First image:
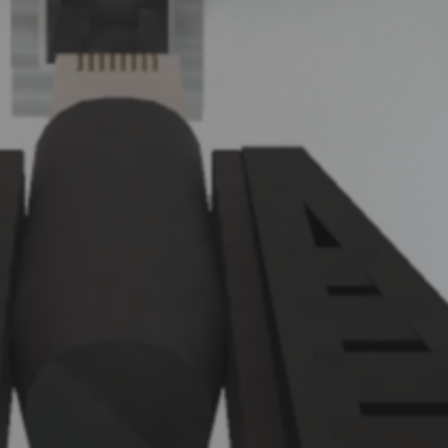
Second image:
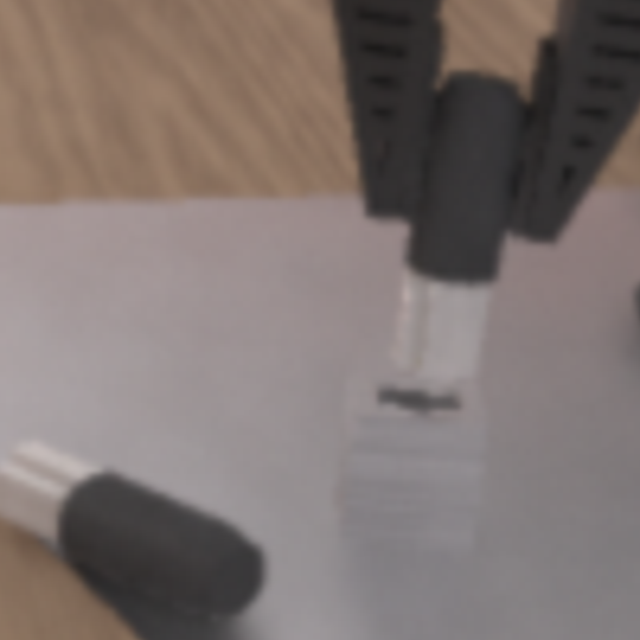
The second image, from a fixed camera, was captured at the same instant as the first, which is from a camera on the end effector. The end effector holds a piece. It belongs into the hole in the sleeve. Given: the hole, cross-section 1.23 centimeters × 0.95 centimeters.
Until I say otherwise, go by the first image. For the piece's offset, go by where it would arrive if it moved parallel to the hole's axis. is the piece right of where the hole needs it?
yes

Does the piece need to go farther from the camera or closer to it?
Closer to the camera, by 2.7 mm.

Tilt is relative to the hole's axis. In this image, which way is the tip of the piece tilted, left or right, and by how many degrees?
Left, 3 degrees

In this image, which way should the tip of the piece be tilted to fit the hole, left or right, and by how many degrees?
Right, 3 degrees

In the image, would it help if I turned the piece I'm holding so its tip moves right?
Yes
